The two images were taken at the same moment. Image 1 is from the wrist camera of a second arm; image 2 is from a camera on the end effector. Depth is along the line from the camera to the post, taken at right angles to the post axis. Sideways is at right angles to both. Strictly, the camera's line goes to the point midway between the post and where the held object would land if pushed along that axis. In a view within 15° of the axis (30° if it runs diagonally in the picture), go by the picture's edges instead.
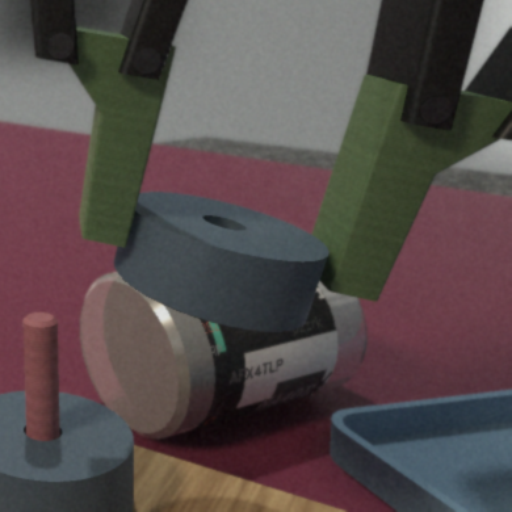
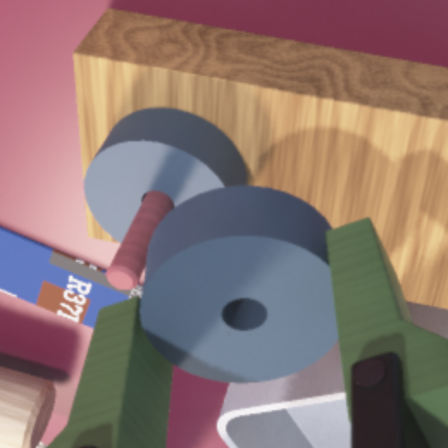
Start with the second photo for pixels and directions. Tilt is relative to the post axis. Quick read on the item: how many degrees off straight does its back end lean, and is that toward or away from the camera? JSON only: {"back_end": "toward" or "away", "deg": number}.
{"back_end": "toward", "deg": 6}
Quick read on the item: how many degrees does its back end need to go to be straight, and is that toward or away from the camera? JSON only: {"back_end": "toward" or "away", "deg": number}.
{"back_end": "away", "deg": 6}
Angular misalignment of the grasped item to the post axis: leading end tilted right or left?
Left
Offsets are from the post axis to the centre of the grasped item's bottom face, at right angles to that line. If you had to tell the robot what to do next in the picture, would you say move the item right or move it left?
I'd say move it left.
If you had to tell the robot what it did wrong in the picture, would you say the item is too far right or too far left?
I'd say it's too far right.
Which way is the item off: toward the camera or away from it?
Toward the camera, 25.0 mm.
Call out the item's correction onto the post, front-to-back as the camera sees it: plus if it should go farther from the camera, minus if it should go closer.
+25.0 mm
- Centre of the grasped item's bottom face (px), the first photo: (205, 287)
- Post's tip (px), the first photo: (40, 317)
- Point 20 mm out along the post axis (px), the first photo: (37, 222)
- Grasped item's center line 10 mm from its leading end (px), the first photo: (219, 240)
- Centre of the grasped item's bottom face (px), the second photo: (244, 260)
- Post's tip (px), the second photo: (120, 280)
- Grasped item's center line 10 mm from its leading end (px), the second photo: (244, 299)
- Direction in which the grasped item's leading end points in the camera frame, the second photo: [-0.05, -0.58, 0.82]
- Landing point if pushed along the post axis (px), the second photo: (251, 241)
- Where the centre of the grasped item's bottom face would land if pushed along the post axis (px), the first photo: (205, 313)
